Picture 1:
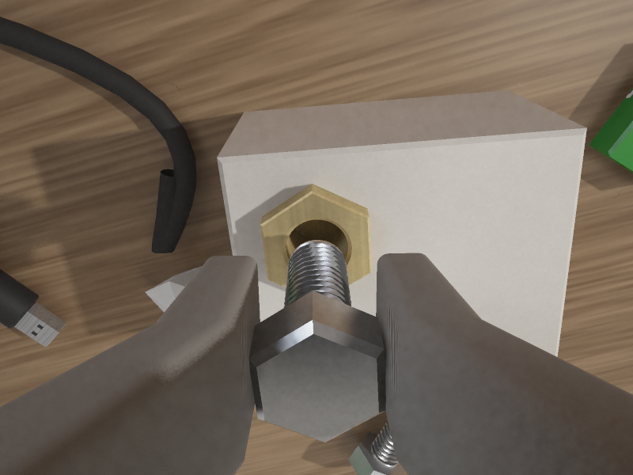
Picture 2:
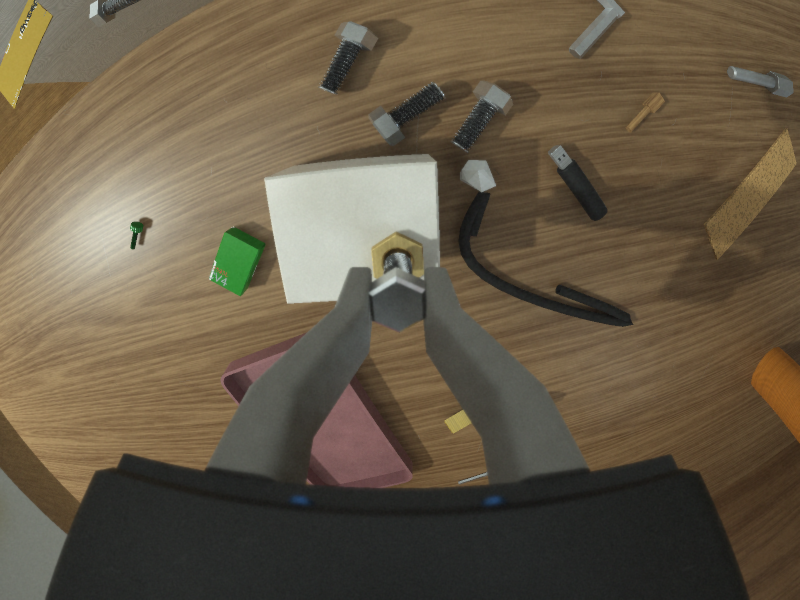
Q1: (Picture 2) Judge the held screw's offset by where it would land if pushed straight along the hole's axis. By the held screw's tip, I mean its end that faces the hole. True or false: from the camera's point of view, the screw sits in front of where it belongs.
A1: True
